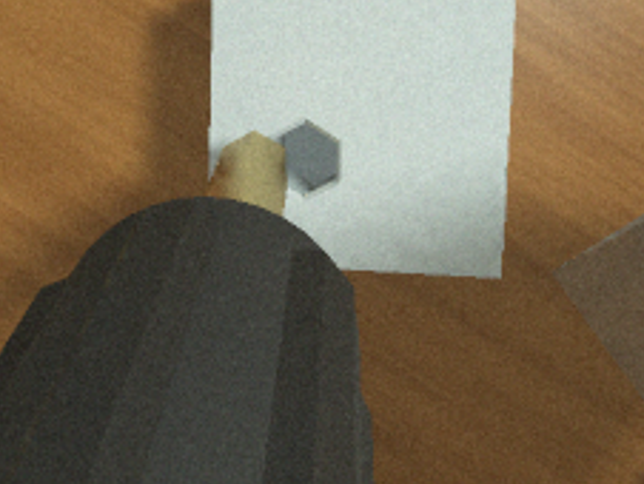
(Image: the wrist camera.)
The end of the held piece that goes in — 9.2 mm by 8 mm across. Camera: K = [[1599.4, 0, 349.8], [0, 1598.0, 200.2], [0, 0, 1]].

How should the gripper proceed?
Tilt the held piece's rear end 7° to the left and 5° toward the top of the picture, pivoting on its leading end. Shift the held piece 0.0057 m to the right. Then push it straight in.

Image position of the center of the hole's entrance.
(303, 160)

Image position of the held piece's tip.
(254, 164)

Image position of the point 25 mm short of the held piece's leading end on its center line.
(241, 213)

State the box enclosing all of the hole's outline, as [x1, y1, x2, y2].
[270, 125, 335, 195]

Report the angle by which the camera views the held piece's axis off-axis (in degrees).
13

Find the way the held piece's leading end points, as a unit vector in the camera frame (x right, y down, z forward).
[0.00, -0.24, 0.97]

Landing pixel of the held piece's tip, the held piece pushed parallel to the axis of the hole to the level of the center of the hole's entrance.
(259, 160)

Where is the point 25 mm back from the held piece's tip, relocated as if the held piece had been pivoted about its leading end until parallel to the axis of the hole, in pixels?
(215, 194)

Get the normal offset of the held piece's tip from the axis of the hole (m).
0.0057
